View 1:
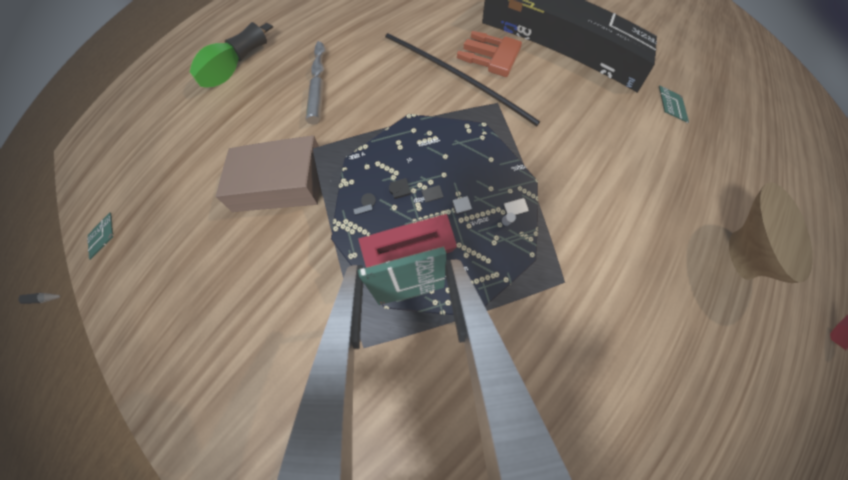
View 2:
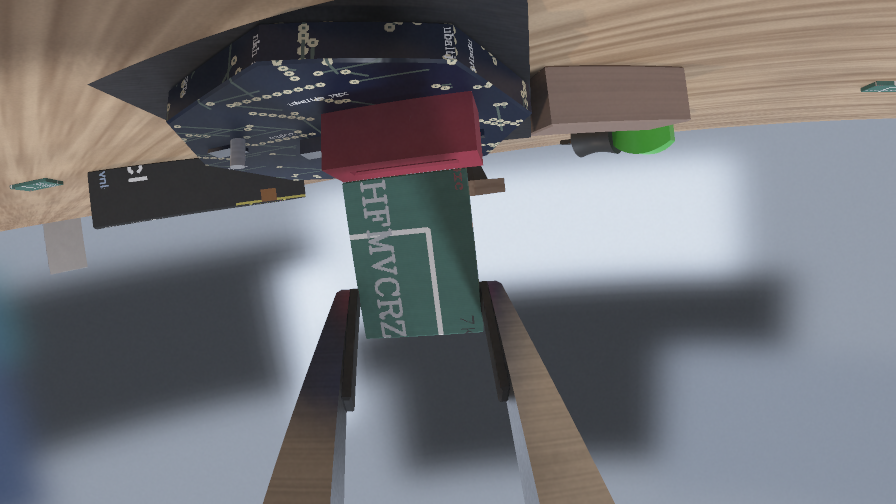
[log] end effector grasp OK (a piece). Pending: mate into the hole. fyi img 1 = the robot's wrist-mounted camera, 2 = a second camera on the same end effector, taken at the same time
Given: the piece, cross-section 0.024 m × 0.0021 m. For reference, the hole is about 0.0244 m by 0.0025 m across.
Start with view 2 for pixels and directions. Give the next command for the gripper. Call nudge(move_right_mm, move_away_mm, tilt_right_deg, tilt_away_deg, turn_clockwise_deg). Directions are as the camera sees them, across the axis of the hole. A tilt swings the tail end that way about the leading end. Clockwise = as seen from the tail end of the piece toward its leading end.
nudge(0.3, 19.6, -4, -15, -1)
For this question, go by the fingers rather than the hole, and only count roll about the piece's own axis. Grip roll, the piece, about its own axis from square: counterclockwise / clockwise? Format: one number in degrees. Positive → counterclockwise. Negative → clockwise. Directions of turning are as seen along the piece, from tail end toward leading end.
11
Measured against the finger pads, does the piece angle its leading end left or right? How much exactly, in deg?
Left, 4 degrees
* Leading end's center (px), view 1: [410, 294]
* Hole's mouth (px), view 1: [407, 242]
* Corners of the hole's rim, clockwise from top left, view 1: [376, 248], [437, 230], [439, 236], [377, 254]
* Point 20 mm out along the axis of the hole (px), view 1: [407, 232]
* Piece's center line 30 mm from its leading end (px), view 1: [402, 264]
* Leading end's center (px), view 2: [403, 174]
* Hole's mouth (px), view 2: [404, 167]
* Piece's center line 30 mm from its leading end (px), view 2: [422, 325]
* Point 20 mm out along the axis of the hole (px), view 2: [409, 253]
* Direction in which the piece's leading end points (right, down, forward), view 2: [-0.11, -0.97, -0.19]
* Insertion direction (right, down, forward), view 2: [-0.07, -0.99, 0.08]
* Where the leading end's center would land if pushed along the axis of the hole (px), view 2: [401, 141]
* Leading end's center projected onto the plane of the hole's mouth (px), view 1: [410, 294]
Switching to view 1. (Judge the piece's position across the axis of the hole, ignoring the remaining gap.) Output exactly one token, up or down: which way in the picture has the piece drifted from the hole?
down
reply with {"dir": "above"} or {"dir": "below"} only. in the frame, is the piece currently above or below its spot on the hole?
{"dir": "below"}
